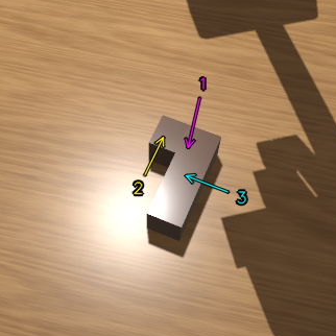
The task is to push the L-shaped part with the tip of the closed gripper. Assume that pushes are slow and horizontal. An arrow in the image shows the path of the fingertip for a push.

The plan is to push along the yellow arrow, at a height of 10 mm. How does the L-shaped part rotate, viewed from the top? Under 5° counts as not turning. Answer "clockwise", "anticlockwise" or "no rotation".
clockwise
